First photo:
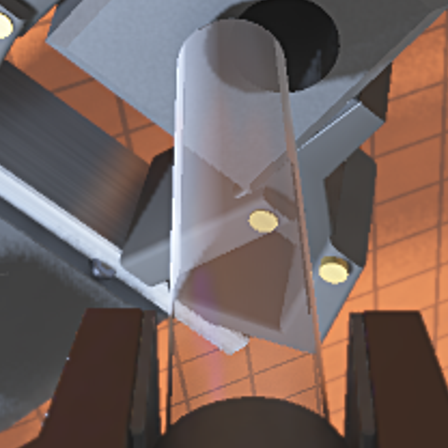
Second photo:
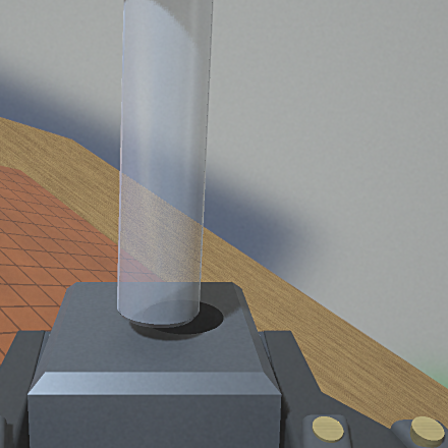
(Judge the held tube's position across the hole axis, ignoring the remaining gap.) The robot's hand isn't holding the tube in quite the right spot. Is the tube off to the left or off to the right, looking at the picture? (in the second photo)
It's off to the left.
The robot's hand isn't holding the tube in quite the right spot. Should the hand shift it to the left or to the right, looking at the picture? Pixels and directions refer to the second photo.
It should shift it to the right.
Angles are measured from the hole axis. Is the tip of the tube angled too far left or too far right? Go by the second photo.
Too far left
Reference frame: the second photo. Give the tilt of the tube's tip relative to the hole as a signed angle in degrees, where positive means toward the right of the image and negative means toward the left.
-2°
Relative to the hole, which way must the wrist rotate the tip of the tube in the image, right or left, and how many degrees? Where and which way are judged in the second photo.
Right, 2 degrees
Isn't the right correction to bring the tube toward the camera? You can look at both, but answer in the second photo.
No
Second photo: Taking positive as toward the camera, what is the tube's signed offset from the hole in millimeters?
+6 mm
